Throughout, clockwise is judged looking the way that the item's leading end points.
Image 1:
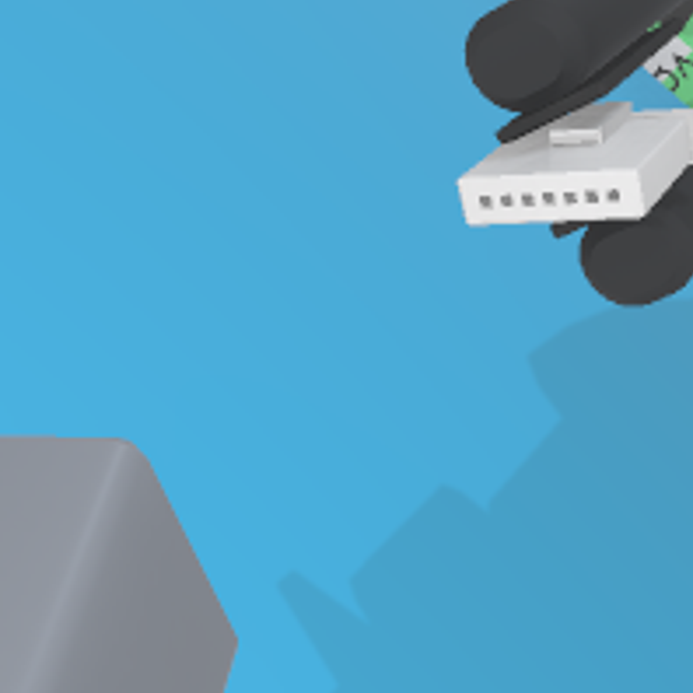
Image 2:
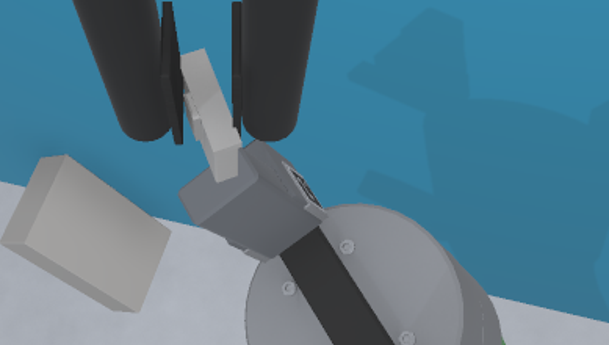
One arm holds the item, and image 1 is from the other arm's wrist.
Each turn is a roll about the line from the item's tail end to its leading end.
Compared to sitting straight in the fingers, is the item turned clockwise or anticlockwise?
Anticlockwise
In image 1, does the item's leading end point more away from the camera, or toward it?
Toward
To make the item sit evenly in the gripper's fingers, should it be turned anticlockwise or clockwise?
Clockwise
